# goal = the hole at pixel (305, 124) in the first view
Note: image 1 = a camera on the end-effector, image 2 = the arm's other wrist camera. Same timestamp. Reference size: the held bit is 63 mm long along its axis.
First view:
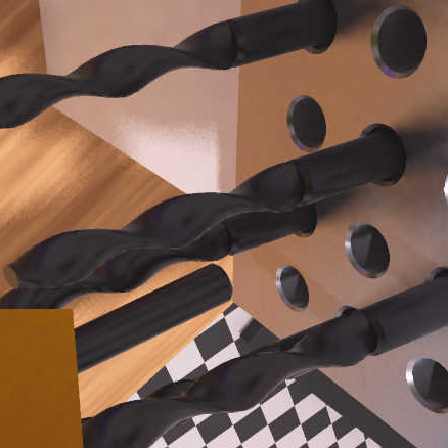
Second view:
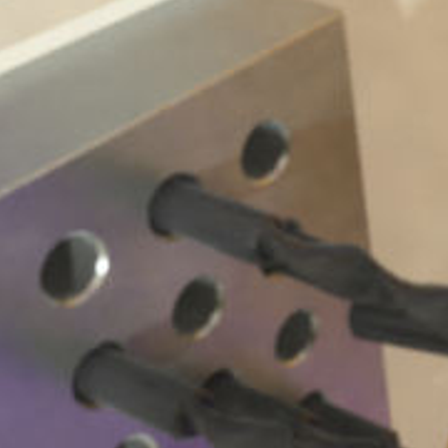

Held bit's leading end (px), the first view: [223, 280]
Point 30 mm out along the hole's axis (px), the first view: [104, 185]
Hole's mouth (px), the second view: [296, 337]
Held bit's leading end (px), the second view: [360, 313]
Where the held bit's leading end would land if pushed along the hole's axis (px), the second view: [238, 265]
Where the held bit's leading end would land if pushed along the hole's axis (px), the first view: [330, 241]

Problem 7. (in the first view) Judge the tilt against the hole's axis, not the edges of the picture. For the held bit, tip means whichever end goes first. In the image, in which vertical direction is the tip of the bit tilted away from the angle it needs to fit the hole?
Up

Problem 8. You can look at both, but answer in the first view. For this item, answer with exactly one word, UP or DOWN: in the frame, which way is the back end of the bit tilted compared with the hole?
DOWN

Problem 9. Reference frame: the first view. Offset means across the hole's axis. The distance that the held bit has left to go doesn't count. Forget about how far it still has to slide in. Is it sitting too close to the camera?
No

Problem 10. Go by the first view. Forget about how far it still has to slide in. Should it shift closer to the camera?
Yes

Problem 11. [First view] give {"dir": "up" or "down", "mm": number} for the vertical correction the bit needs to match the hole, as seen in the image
{"dir": "up", "mm": 16.1}

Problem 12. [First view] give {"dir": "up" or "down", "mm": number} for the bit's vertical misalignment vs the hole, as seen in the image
{"dir": "down", "mm": 16.1}

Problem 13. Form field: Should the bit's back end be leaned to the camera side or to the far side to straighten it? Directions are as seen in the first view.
The back end should be leaned 8° to the camera side.

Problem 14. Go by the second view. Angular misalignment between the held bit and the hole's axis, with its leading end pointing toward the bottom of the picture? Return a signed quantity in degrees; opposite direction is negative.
9

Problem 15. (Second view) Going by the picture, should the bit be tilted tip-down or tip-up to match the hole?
tip-up
